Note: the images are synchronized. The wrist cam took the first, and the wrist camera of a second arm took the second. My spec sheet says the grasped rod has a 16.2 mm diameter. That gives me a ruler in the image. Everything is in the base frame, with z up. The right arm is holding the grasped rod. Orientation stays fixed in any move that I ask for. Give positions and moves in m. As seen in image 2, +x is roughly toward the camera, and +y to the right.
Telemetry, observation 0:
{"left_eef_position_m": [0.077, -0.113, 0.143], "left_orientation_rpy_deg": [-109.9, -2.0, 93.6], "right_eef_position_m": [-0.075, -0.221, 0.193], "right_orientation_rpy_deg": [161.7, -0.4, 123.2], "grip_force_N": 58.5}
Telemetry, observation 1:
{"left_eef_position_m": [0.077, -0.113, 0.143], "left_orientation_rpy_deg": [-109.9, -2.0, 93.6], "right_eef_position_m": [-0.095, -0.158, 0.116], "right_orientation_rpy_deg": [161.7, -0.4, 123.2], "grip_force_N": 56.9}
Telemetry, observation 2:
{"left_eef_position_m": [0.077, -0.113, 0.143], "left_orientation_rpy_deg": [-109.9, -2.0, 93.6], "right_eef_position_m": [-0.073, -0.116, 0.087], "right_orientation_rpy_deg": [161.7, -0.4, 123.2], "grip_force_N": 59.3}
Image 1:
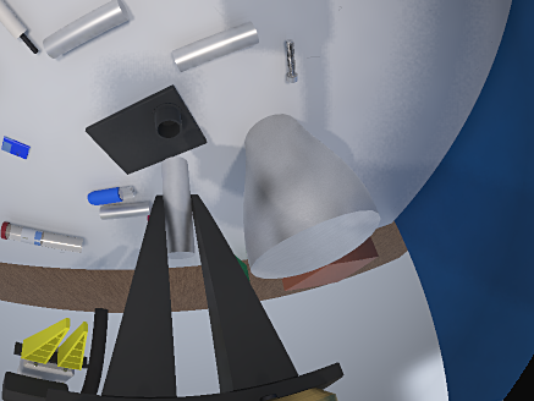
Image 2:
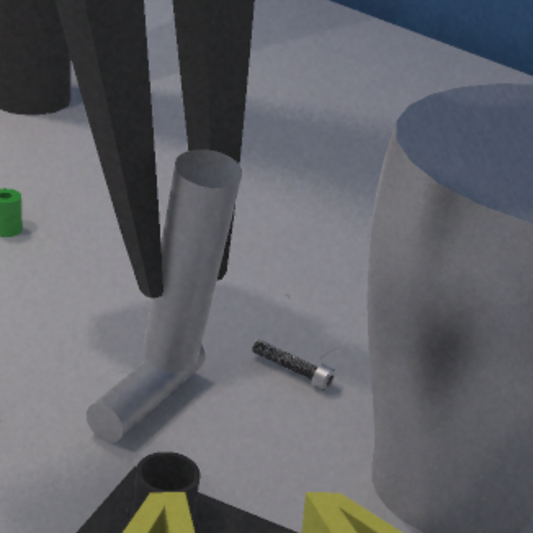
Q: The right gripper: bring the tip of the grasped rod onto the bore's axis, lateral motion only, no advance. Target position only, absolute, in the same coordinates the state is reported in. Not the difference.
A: [-0.067, -0.113, 0.087]
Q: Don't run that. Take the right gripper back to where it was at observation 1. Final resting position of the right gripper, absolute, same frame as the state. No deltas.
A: [-0.095, -0.158, 0.116]
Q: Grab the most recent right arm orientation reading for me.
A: [161.7, -0.4, 123.2]
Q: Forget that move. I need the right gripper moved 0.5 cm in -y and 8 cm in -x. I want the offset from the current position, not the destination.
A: [-0.080, -0.005, 0.000]
